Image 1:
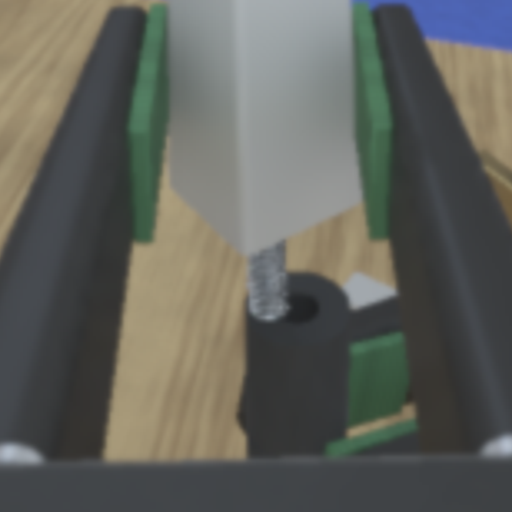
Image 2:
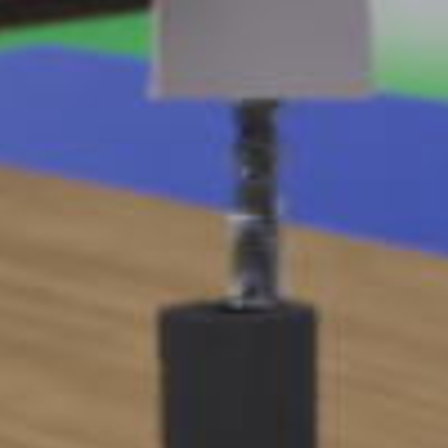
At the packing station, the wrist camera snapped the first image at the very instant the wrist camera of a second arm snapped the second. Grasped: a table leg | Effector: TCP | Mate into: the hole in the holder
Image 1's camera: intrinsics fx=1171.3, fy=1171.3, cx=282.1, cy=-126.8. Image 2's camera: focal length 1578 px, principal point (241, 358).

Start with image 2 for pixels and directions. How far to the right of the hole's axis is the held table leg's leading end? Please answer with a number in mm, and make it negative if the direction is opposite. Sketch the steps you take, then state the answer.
Leading end at (256, 301), hole at (236, 309)
Gap along the axis ≈ 0.2 mm
Pushed straight in, it lands at (256, 303)
Its miss has a component of 19.5 px to the right
Scale that way ≈ 9.69 px/mm
Offset = 19.5 / 9.69 = 2.0 mm
=> +2.0

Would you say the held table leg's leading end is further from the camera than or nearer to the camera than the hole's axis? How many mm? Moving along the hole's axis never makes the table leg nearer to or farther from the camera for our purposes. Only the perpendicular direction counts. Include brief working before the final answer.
Image 2: leading end at (256, 301), hole at (236, 309)
Image 1: leading end at (268, 307), hole at (297, 306)
Let g be the gap along the axis, d the offset away from image 2's camera, and s the offset to the right in image 2
s ≈ 2.0 mm
In image 2 it looks 0.8 mm out along the axis: 0.99 g + 0.15 d = 0.8
In image 1 it looks -4.4 mm across the axis (right is positive): -0.85 d - 0.53 s = -4.4
Solving: g = 0.2 mm, d = 3.9 mm
=> 3.9 mm further

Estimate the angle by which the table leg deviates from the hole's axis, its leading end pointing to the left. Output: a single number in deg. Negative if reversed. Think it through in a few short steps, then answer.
Leading end at (256, 301)
20 mm back along its center line: (256, 107)
If it were straight, that would be at (253, 108)
The difference has a component of 3.1 px to the right
At about 9.79 px/mm, that's 3.1 / 9.79 = 0.3 mm
Its rear end leans asin(0.3 / 20) = 1° that way, so its leading end points to the left
=> +1
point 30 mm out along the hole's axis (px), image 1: (298, 138)
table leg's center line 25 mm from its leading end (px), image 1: (263, 167)
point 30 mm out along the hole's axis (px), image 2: (231, 8)
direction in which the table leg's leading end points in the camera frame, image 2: [0.00, 0.99, 0.16]
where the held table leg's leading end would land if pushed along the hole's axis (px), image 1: (268, 308)

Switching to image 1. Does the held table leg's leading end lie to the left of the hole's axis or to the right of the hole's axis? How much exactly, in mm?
4.4 mm left

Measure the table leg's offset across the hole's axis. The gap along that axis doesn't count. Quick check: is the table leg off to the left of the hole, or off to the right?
It's off to the left.
